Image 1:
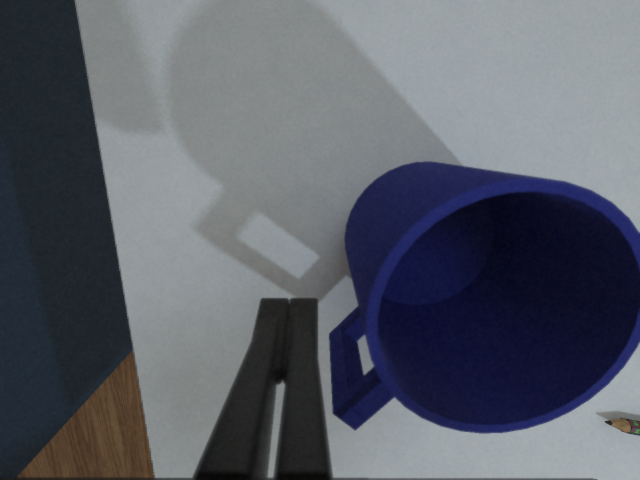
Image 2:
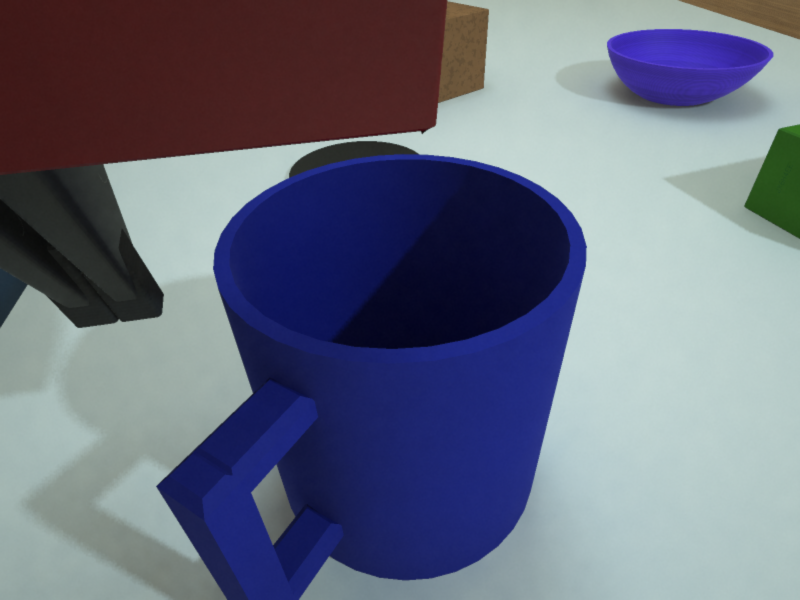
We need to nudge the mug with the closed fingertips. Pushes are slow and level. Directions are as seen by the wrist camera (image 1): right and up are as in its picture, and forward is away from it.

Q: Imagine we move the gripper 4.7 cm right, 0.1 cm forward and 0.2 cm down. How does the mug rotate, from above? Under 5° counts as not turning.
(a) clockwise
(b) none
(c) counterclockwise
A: b

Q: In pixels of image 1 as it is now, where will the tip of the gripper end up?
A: (429, 311)

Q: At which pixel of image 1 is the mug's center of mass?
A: (434, 270)

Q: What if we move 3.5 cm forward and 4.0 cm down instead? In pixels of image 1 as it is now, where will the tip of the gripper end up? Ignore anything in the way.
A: (297, 380)

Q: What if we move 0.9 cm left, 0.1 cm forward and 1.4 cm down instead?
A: (263, 346)

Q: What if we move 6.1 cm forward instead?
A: (300, 281)
